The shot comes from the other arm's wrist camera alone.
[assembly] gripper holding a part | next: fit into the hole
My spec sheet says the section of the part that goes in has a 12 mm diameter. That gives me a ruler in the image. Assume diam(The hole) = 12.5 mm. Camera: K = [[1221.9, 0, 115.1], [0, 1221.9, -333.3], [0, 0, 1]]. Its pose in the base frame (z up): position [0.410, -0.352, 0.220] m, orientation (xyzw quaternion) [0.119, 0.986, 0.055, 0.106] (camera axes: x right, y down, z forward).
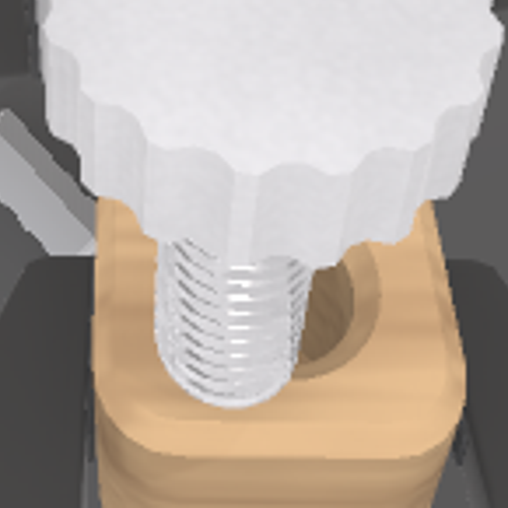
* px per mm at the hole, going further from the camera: 11.4
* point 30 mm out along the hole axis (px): [310, 57]
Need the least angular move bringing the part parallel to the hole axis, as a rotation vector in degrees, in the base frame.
[-3, 1, 1]
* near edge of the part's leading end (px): [217, 408]
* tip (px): [226, 335]
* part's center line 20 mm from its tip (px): [242, 184]
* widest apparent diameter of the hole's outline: 153 px
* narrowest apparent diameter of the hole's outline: 138 px
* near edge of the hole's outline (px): [276, 352]
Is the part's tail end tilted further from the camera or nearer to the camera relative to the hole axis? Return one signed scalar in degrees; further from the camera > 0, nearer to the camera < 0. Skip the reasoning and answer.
+3
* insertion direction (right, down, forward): [0.01, 0.81, 0.58]
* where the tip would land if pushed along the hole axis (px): [225, 344]
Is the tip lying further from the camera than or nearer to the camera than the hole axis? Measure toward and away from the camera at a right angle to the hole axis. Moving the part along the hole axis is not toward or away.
nearer
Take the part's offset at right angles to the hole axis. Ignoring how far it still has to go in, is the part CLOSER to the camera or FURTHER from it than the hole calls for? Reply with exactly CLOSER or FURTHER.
CLOSER
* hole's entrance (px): [282, 278]
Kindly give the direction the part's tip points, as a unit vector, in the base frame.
[0.32, 0.85, -0.41]
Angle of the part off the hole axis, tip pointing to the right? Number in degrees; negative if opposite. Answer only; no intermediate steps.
-1
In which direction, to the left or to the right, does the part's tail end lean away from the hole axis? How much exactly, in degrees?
1° right
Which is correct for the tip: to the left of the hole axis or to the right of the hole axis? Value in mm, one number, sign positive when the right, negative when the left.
-4.1
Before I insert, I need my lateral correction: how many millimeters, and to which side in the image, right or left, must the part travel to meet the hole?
4.1 mm, right
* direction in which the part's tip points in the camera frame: [-0.01, 0.84, 0.54]
